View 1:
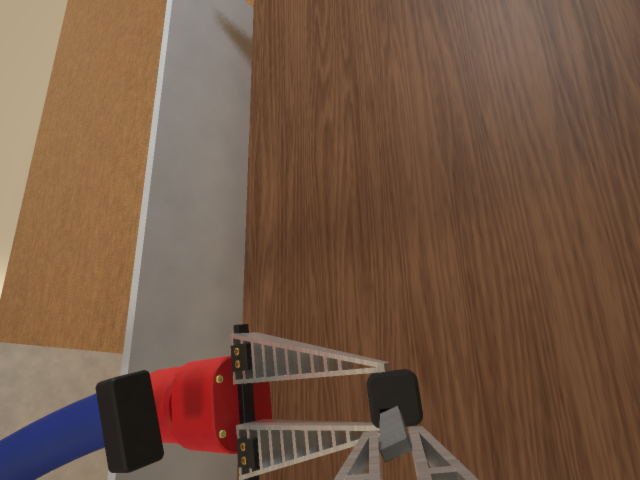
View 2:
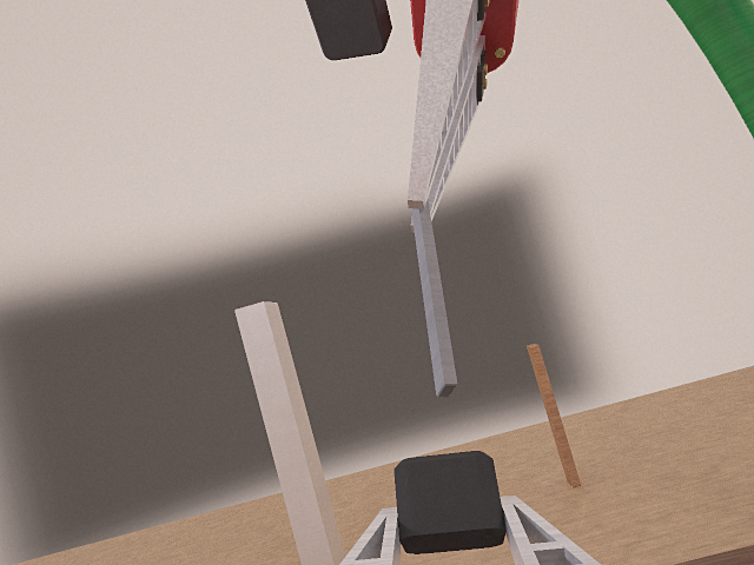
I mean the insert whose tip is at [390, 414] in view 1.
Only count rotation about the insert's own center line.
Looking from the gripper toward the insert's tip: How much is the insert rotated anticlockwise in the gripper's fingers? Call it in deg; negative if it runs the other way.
18
